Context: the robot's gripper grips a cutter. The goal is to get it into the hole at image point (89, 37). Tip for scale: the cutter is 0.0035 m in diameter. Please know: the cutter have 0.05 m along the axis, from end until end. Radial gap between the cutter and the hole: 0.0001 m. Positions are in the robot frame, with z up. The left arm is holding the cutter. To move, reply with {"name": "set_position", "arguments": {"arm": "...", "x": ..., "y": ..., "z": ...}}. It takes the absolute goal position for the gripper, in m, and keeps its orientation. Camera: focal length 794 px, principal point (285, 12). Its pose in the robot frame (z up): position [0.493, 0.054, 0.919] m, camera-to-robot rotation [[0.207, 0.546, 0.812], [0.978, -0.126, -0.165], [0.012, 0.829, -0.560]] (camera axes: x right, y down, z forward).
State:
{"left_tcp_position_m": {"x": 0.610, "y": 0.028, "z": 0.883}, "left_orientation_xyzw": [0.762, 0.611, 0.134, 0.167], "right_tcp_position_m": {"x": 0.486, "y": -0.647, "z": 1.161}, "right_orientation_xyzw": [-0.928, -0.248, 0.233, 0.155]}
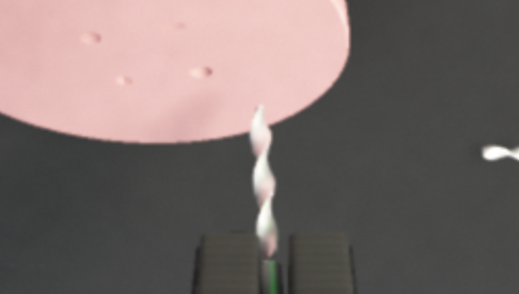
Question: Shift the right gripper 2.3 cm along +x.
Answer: {"name": "set_position", "arguments": {"arm": "right", "x": 0.509, "y": -0.647, "z": 1.161}}

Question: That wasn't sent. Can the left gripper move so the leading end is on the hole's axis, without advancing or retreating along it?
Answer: {"name": "set_position", "arguments": {"arm": "left", "x": 0.596, "y": 0.002, "z": 0.883}}

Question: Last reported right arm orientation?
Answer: [-0.928, -0.248, 0.233, 0.155]
